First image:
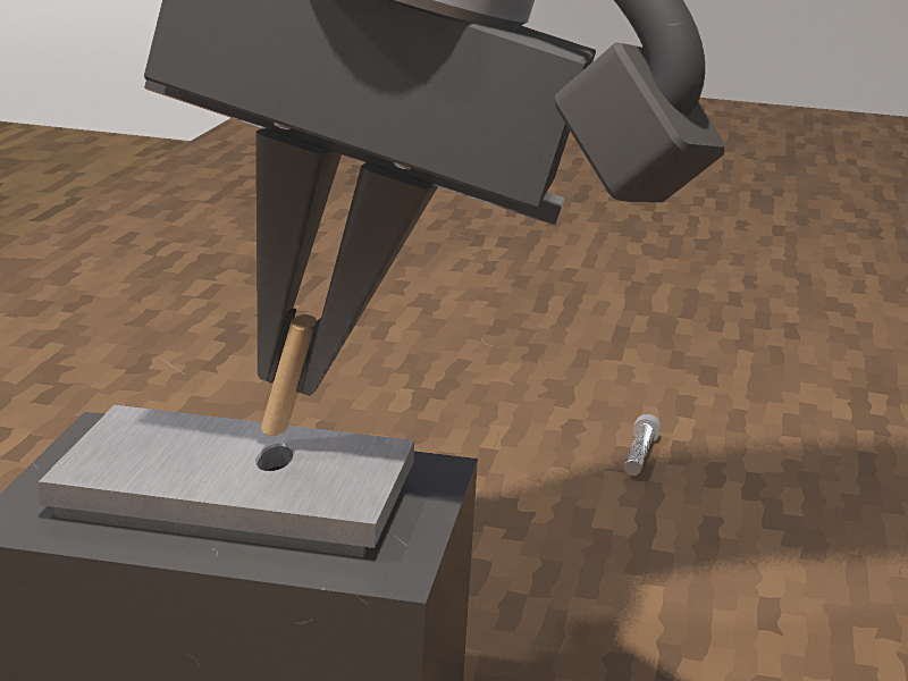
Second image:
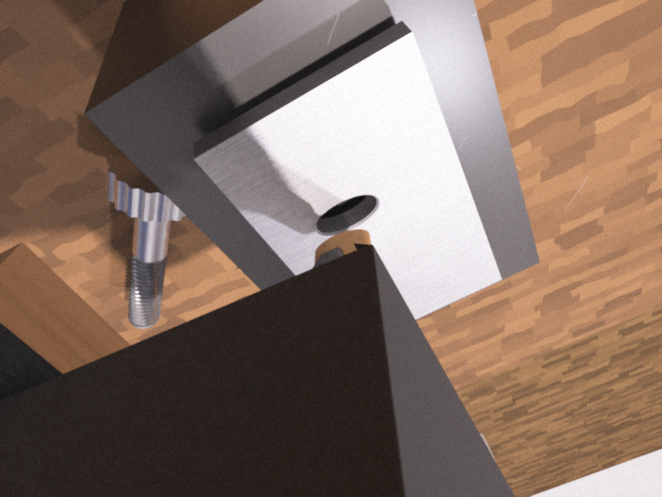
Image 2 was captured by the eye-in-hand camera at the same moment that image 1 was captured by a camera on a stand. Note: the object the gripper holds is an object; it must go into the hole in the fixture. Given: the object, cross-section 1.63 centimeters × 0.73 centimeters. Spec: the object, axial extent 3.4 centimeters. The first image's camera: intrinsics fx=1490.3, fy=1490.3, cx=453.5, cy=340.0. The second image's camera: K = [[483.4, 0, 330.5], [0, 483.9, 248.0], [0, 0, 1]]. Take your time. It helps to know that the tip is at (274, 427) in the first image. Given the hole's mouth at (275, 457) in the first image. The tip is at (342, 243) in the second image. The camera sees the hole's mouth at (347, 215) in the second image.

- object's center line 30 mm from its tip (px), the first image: (301, 334)
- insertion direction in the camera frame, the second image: [-0.20, -0.67, 0.72]
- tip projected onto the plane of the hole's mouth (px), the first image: (274, 450)
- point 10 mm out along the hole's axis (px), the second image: (355, 239)
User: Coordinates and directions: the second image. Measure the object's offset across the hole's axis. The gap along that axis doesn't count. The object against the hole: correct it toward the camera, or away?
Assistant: toward the camera
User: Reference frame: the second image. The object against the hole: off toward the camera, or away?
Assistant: away
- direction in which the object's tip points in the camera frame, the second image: [0.00, -0.56, 0.83]
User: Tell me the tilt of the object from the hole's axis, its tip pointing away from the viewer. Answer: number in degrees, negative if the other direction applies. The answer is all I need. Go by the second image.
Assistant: 12
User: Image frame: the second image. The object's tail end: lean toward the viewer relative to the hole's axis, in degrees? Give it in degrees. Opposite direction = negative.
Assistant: 12
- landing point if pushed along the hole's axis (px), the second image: (336, 225)
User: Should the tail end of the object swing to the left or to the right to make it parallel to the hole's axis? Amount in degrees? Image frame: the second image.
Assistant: right, 9°
